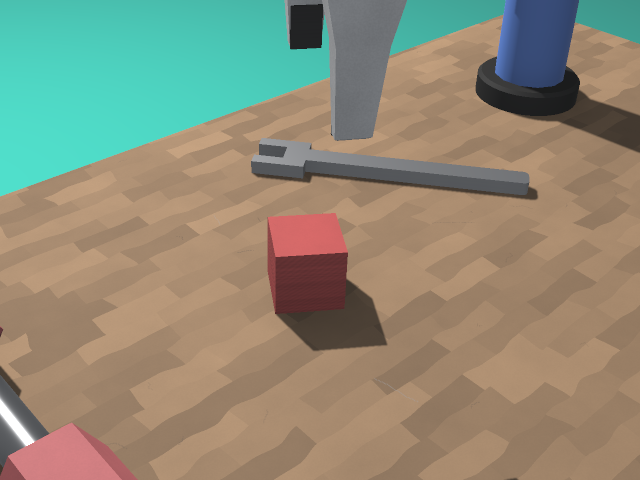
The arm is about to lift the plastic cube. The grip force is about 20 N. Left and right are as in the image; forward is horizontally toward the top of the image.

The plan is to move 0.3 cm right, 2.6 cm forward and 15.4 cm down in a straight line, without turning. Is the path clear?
No.
